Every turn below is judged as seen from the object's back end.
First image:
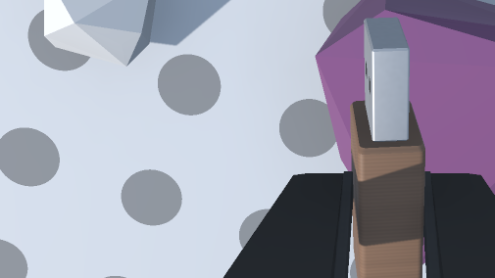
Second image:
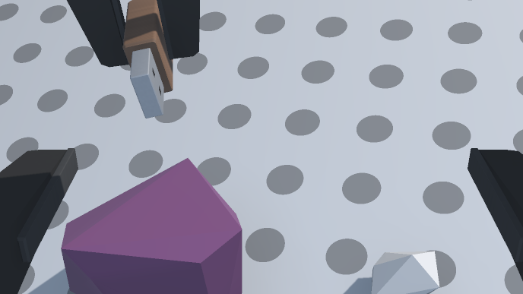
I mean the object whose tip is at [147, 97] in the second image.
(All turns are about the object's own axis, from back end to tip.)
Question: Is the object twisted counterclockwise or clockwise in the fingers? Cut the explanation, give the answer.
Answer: clockwise
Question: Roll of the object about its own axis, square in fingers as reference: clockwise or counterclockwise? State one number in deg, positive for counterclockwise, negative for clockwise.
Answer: -6
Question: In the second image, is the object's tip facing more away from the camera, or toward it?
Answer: toward
